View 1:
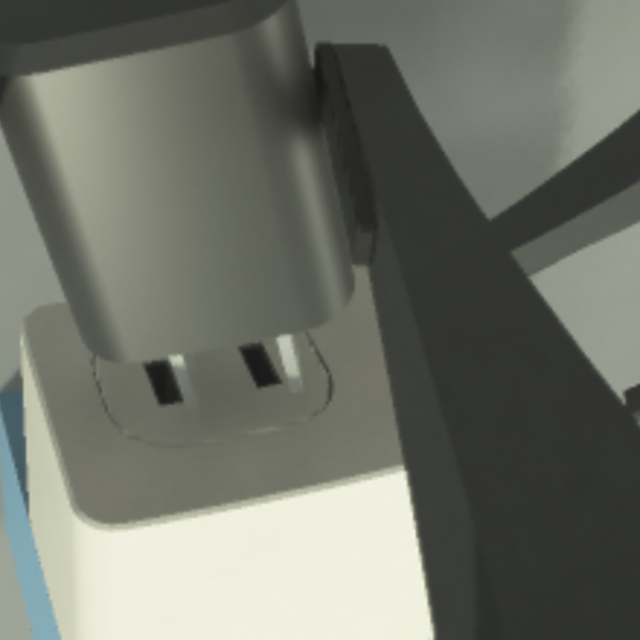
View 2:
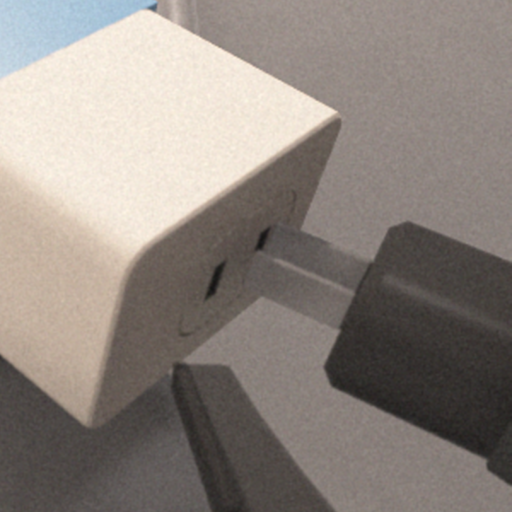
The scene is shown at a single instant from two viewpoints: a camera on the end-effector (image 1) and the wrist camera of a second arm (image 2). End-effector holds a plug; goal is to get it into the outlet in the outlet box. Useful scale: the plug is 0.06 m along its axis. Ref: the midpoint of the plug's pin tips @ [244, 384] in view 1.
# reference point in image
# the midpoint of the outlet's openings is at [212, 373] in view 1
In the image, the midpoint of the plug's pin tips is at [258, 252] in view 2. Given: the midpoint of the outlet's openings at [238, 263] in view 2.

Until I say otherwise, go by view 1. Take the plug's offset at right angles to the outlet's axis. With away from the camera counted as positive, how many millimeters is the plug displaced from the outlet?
-5.3 mm

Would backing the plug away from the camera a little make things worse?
No

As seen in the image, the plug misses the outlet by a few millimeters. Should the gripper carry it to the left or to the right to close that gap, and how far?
To the left, 4.1 mm

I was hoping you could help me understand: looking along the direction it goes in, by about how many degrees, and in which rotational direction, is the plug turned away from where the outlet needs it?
14° clockwise

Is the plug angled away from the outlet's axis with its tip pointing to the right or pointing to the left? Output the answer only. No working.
right

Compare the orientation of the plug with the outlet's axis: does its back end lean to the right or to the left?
left

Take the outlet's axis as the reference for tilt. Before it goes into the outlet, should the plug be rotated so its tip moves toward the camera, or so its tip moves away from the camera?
It should be rotated so its tip moves toward the camera.

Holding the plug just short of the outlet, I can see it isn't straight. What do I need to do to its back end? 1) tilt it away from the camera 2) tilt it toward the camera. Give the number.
1
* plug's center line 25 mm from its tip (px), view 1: [201, 240]
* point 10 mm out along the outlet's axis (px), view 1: [216, 315]
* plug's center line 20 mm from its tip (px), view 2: [383, 306]
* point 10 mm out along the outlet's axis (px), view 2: [288, 297]
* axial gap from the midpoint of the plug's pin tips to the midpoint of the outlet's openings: 3.5 mm
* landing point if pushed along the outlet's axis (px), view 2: [240, 240]
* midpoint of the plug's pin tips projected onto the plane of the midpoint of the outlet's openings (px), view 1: [242, 404]
